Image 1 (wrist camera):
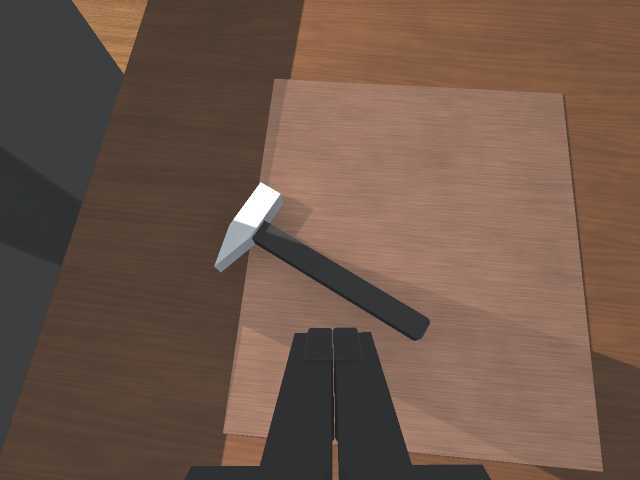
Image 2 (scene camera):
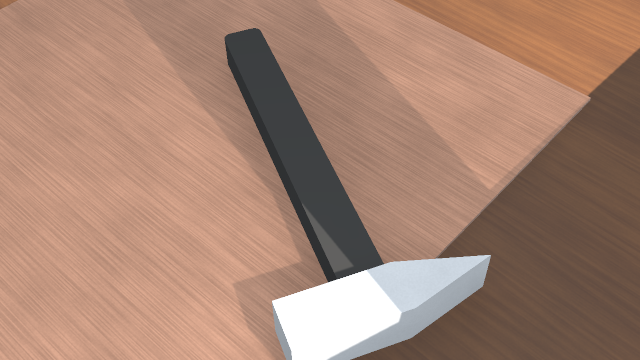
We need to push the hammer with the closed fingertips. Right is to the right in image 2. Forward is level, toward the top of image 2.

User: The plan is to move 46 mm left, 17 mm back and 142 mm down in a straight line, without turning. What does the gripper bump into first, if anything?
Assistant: Nothing
